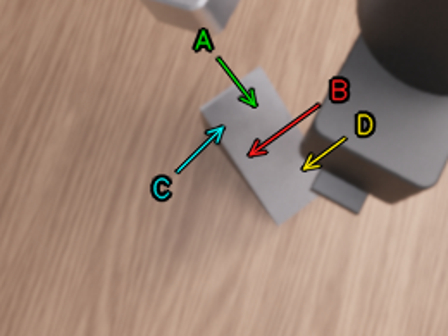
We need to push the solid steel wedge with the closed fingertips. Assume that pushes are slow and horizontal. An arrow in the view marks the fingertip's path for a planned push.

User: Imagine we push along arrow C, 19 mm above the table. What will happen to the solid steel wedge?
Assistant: It slides, and turns clockwise by about 15° (seen from above).
